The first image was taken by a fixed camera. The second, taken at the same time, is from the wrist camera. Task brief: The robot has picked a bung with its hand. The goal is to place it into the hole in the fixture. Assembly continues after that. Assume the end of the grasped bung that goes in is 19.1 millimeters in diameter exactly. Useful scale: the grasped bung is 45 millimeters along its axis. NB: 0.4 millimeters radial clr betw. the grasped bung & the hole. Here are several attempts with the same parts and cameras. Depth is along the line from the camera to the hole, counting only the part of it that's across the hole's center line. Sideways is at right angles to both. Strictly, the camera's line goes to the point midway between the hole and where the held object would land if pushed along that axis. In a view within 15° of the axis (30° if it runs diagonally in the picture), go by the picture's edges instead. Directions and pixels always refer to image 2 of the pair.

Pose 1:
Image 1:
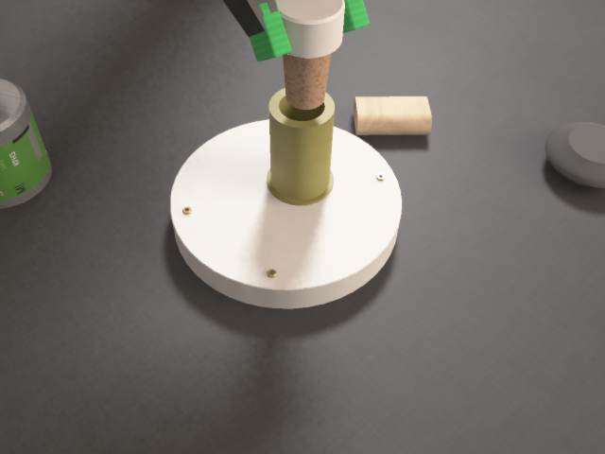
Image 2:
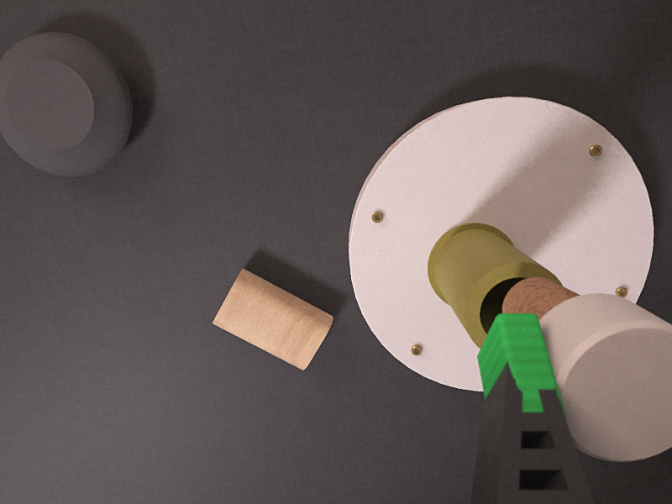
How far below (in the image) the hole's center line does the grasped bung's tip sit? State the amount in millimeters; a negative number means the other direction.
-4.5
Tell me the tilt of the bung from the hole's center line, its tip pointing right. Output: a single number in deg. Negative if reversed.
0
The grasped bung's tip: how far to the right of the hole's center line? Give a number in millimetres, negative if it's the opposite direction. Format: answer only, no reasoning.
+1.3

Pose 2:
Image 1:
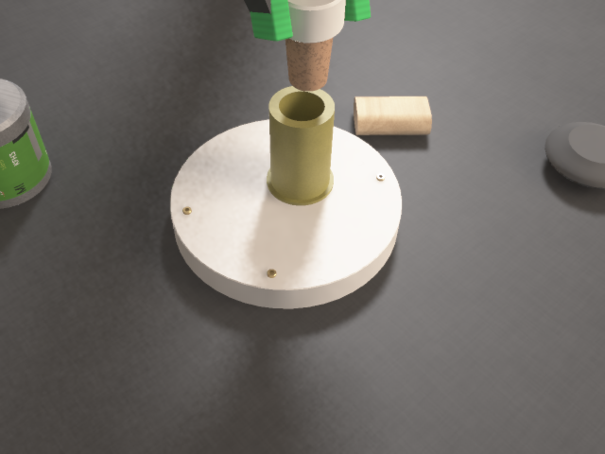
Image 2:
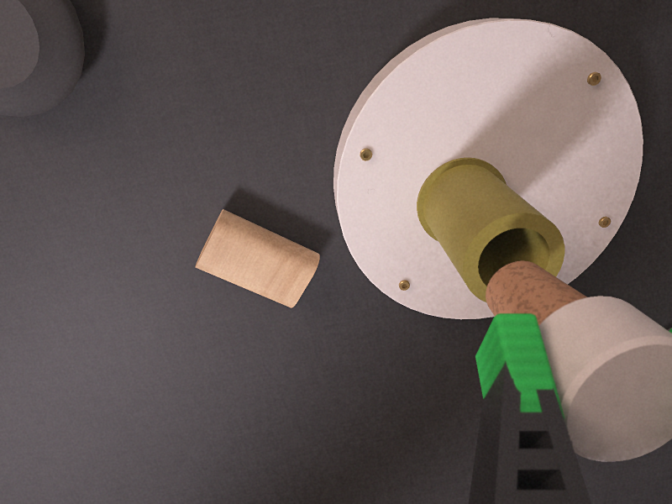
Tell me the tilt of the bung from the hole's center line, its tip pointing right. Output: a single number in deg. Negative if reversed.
-4
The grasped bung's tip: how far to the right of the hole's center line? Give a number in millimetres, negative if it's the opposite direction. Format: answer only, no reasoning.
-4.2

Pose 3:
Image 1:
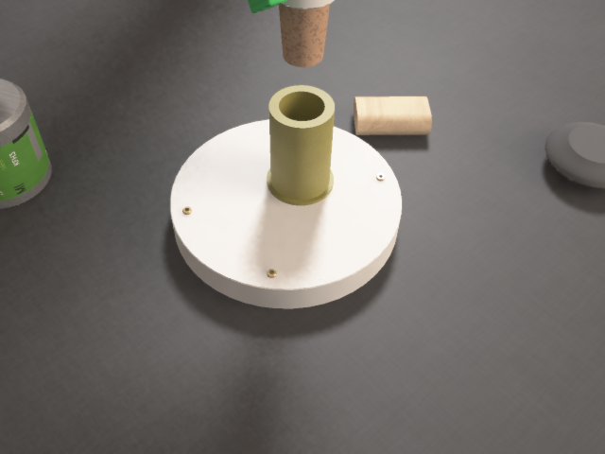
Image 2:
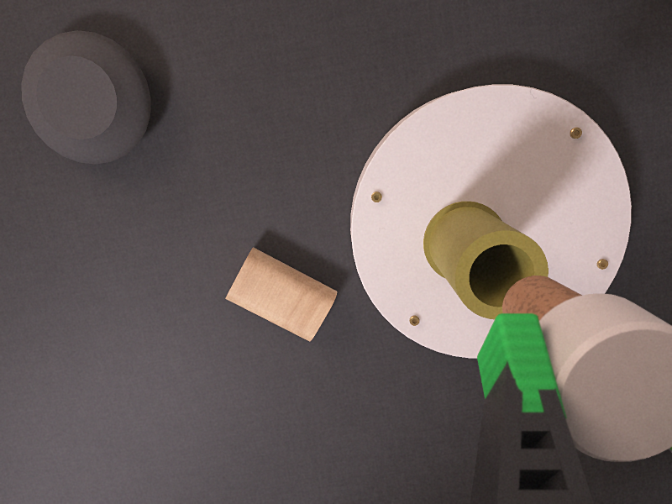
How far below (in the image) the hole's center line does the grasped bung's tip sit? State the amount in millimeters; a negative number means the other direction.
0.0
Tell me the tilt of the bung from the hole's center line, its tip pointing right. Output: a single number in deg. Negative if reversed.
0
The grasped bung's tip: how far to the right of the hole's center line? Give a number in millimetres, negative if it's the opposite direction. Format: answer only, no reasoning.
0.0

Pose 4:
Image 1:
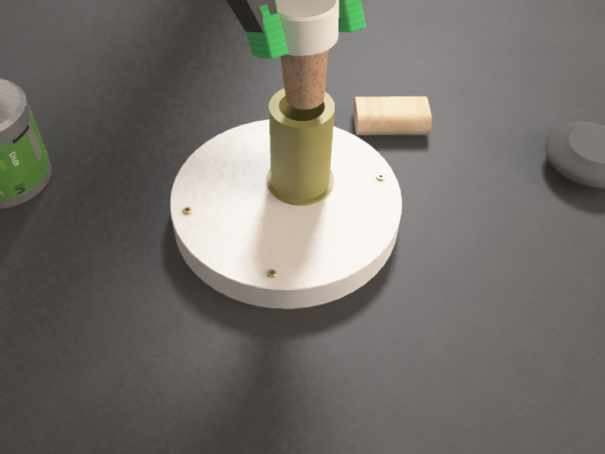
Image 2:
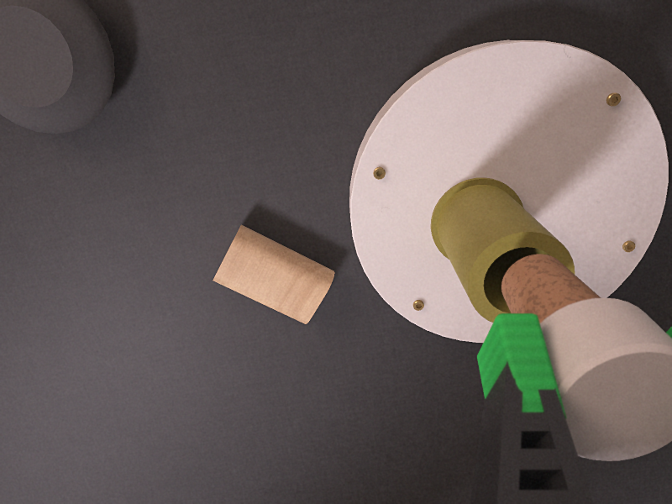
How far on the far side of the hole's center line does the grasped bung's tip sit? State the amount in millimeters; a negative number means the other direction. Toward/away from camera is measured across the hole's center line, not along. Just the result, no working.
-2.1
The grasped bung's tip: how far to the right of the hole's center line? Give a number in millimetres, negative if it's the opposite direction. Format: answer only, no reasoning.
+2.3
